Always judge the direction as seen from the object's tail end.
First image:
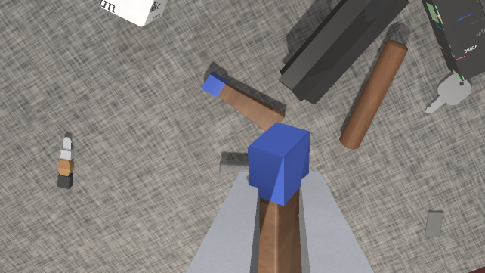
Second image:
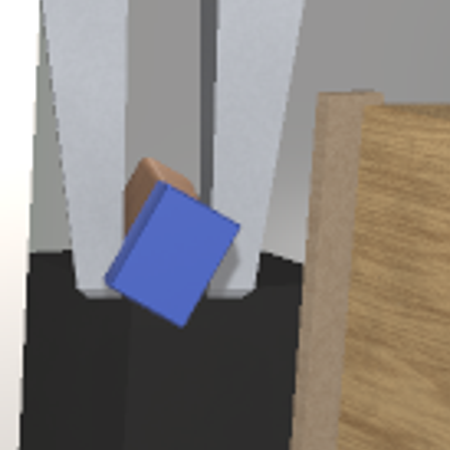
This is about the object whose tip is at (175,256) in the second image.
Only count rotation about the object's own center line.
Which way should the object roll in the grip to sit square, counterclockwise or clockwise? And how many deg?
29.4° clockwise
